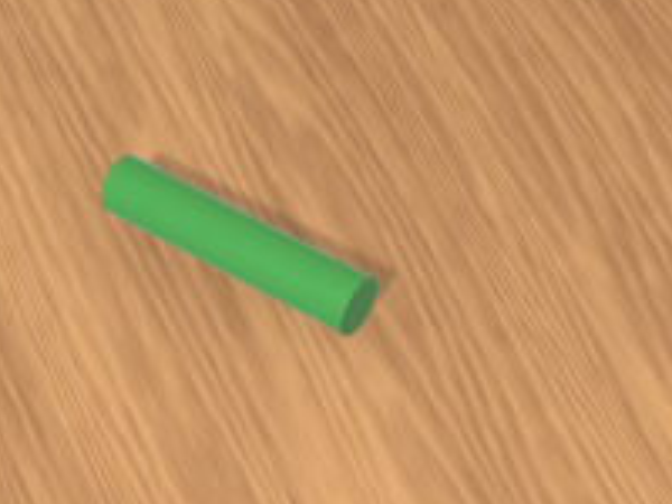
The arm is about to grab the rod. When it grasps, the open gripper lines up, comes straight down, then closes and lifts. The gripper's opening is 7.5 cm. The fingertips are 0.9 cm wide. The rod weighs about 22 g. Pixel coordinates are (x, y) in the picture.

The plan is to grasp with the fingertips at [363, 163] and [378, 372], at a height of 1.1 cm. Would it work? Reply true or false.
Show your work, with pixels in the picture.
Way in: clear.
The fingers overlap it by 0.8 cm from their tips.
They meet a corner or a slope.
That's too steep for friction to hold.
Answer: false
